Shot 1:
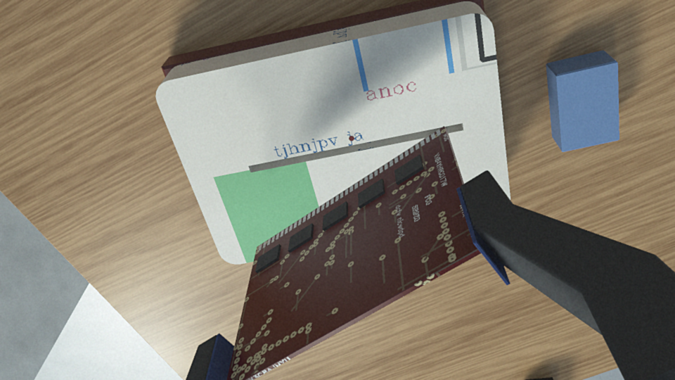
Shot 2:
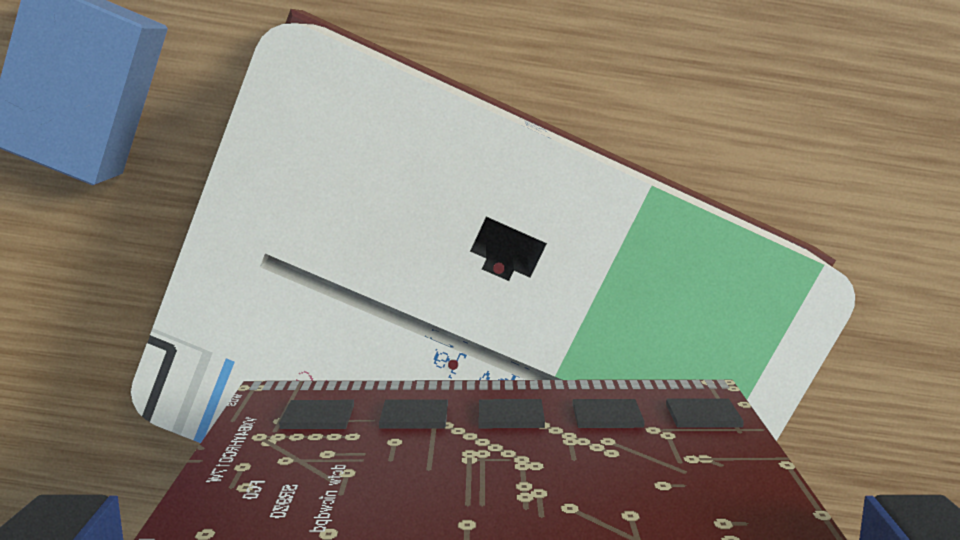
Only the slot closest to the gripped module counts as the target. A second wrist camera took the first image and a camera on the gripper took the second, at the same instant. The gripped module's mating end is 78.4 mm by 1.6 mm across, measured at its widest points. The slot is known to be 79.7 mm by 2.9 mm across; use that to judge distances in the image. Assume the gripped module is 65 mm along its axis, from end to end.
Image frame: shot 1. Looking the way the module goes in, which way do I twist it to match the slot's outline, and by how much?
Clockwise, 24°
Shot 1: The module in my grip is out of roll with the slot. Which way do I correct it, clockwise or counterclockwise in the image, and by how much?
Clockwise, by 24°.
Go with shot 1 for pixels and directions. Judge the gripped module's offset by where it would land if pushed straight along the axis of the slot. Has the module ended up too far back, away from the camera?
Yes
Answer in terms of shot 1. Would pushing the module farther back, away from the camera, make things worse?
Yes
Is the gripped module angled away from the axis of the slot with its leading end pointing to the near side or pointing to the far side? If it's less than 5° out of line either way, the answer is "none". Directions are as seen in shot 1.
none
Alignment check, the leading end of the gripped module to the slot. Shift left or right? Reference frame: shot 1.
Right
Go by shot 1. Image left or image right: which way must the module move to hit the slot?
Image right
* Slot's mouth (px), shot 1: [354, 148]
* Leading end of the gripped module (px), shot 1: [346, 191]
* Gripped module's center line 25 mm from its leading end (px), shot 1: [345, 234]
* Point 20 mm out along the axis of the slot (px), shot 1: [354, 175]
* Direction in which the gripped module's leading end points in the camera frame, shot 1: [0.01, -0.51, 0.86]
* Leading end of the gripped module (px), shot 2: [488, 384]
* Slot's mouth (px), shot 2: [462, 345]
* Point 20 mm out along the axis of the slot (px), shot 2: [458, 387]
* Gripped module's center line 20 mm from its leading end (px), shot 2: [489, 440]
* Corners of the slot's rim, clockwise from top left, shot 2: [267, 254], [652, 417], [645, 430], [262, 268]
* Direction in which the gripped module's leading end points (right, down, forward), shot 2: [-0.01, -0.27, 0.96]
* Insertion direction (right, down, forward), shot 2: [0.00, -0.27, 0.96]
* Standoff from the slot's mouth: 23 mm
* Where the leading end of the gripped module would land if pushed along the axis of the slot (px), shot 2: [488, 335]
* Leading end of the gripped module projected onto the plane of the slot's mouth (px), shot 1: [346, 159]
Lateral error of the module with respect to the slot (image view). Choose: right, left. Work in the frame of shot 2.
Right
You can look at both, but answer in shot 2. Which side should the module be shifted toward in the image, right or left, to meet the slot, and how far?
Left, 5 mm
